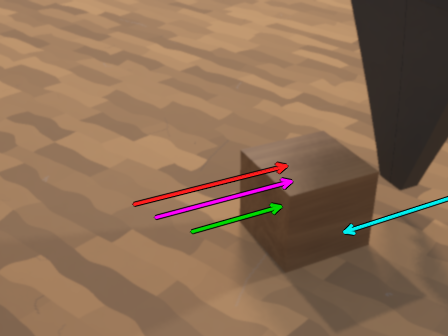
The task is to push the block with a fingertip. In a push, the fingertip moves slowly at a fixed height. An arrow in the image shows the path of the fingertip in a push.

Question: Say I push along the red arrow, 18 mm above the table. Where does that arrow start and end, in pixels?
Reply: From (134, 204) to (285, 166)

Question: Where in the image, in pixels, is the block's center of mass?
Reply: (305, 197)

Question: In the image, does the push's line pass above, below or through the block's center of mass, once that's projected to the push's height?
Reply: Above it

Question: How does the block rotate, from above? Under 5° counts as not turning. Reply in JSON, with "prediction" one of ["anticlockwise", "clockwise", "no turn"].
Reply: {"prediction": "clockwise"}
